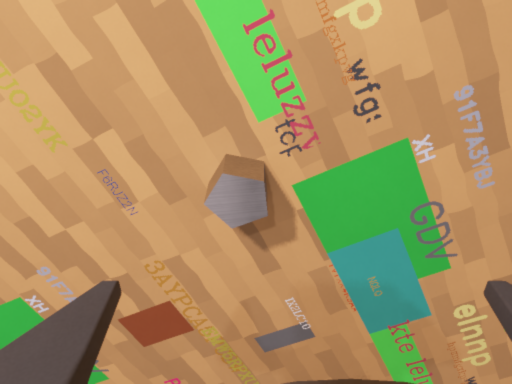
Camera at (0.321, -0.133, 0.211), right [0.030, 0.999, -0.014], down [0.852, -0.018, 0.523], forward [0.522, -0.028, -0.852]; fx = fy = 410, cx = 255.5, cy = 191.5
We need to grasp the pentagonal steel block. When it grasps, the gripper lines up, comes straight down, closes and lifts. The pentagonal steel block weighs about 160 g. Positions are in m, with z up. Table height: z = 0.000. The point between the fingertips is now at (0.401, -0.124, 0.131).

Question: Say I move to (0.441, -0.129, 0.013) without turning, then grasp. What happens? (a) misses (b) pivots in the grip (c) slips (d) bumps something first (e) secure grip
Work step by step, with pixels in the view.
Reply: Open fingertips: (187, 189) and (360, 189)
Their height above the table: 0.013 m
Way in: clear.
The fingers overlap it by 0.010 m from their tips.
Width at the pads: 0.030 m
Once gripped, the pads press on it about 20° from head-on.
Weight: about 160 g
Center of mass: (239, 190), 0.002 m horizontally from the middle of where it's gripped
The pads can hold that.
Answer: e
